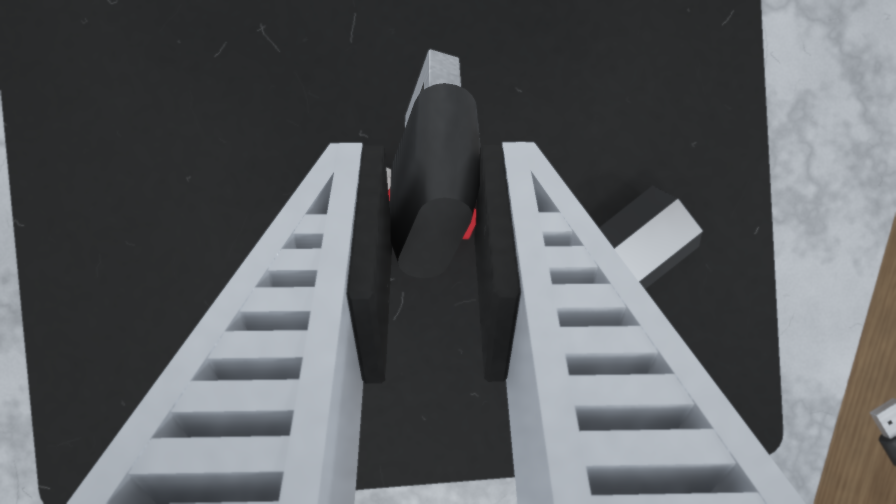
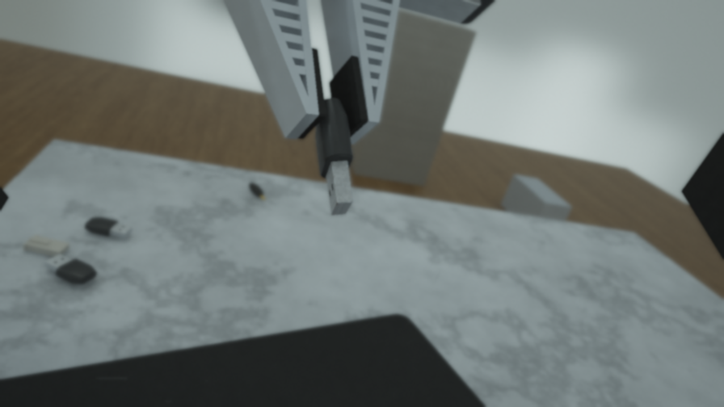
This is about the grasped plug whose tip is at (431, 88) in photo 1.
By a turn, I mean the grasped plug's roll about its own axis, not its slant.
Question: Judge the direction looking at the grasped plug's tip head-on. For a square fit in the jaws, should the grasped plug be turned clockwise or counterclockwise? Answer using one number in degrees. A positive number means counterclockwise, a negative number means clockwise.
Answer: -18.5
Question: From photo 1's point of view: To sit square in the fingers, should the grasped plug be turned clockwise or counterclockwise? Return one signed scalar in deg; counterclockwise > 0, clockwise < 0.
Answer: +18.5
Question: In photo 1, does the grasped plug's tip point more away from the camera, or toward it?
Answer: Away
